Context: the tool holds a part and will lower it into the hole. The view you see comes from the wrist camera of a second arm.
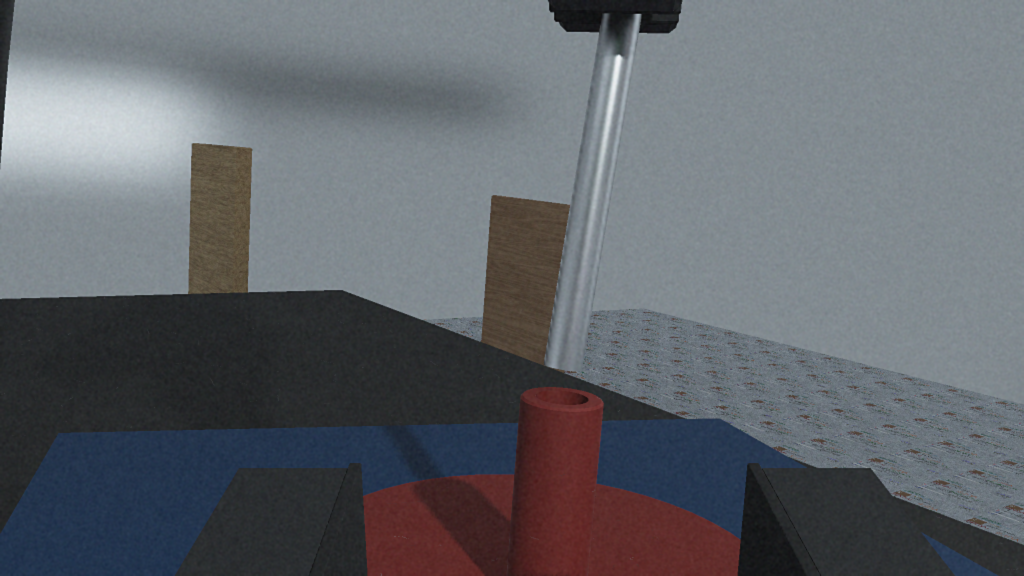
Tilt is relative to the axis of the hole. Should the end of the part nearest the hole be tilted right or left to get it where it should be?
right
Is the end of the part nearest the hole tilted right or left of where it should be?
left
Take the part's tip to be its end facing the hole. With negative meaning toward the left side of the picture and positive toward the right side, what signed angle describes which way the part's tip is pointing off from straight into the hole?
-5°
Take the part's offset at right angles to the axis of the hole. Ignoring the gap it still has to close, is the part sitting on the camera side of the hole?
No
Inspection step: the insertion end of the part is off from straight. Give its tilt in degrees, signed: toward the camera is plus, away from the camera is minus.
7°
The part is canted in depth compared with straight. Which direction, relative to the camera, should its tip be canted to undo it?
Away from the camera
